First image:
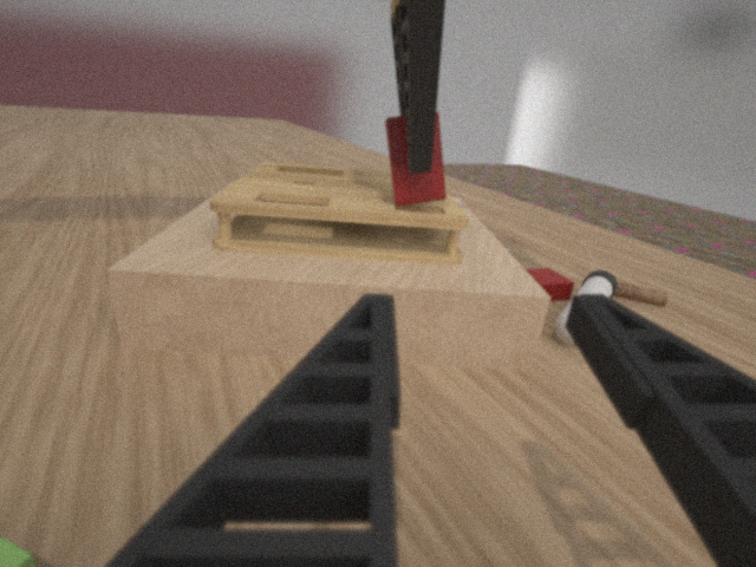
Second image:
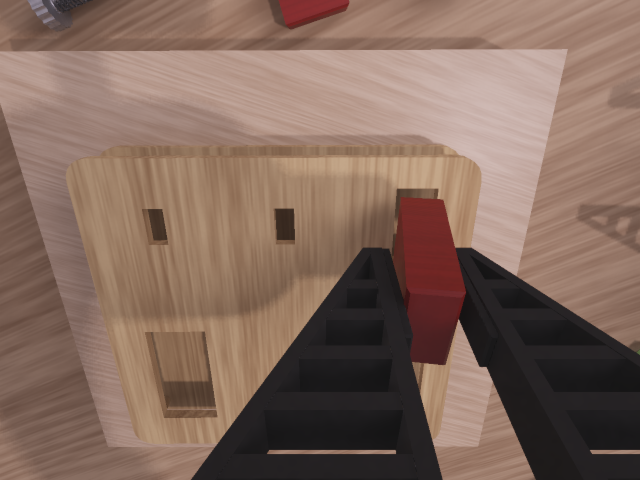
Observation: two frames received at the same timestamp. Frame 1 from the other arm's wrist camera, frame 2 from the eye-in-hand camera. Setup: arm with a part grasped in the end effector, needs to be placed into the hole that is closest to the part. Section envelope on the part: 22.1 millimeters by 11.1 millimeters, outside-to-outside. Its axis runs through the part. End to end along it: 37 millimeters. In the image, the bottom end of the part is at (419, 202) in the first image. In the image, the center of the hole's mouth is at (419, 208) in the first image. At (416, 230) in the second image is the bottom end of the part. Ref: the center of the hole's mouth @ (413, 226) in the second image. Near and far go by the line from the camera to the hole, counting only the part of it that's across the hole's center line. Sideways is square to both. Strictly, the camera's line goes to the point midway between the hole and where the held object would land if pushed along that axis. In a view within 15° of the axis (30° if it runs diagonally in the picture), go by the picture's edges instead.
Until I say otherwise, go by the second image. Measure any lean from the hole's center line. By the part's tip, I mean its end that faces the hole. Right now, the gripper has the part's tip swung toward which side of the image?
Right
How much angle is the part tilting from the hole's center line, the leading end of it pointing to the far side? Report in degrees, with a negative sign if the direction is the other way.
-6
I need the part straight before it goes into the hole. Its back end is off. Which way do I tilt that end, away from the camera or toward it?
Toward the camera.
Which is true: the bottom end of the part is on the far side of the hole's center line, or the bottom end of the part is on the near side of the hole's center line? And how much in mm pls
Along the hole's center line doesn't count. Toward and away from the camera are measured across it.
Far side, 0.1 mm
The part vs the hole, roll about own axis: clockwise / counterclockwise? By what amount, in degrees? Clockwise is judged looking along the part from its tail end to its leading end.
0°
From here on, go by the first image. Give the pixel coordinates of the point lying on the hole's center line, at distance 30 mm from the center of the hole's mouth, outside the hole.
(428, 139)
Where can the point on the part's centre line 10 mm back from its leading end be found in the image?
(417, 179)
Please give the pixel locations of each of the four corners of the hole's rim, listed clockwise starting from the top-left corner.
(393, 203), (442, 207), (446, 213), (395, 209)
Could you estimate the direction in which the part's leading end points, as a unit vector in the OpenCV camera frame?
[0.13, 0.96, 0.26]
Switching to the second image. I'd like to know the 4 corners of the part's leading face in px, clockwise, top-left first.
(403, 198), (439, 200), (428, 260), (395, 257)
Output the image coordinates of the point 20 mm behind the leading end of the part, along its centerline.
(421, 277)
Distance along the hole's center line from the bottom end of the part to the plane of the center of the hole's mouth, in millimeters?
3.0 mm
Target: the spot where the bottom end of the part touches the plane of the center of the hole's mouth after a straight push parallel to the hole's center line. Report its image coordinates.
(413, 226)
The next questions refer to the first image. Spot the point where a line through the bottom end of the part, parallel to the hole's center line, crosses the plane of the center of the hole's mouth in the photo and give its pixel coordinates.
(419, 208)
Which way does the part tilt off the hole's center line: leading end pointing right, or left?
Right
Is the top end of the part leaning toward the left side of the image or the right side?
Left side
